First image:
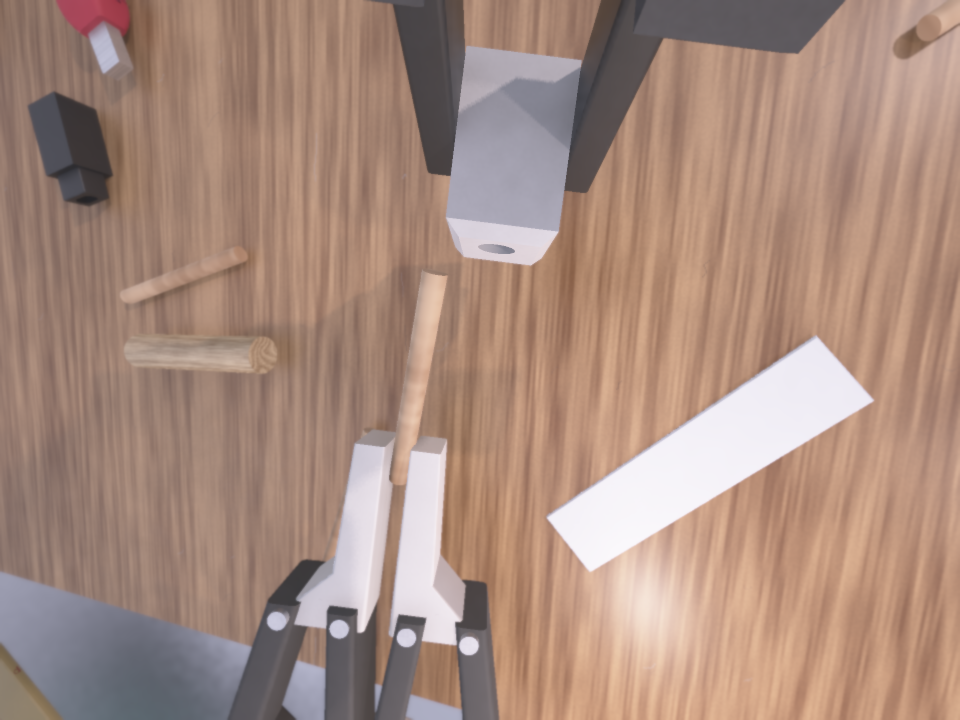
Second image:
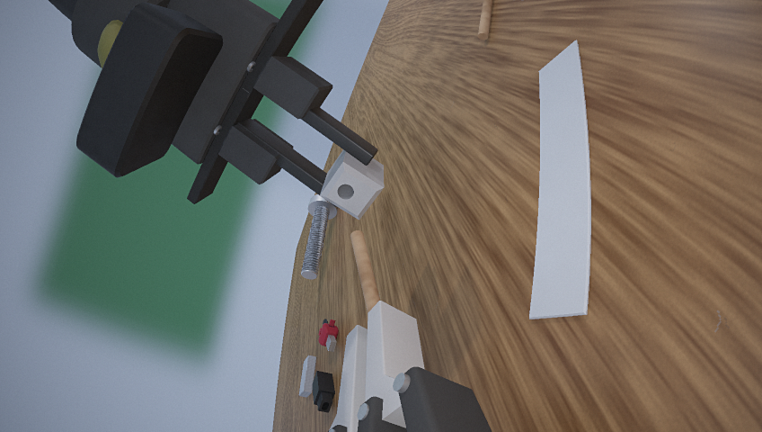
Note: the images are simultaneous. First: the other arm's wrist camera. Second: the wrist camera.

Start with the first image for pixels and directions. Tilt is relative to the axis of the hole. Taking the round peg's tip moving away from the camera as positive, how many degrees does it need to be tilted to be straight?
20°
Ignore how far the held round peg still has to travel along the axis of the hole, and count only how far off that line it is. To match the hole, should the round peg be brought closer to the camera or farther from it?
Closer
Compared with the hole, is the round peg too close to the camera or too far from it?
Too far
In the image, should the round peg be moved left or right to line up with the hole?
Right
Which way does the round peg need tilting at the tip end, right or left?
Left
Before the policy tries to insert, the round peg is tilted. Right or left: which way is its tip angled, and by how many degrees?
Right, 4 degrees
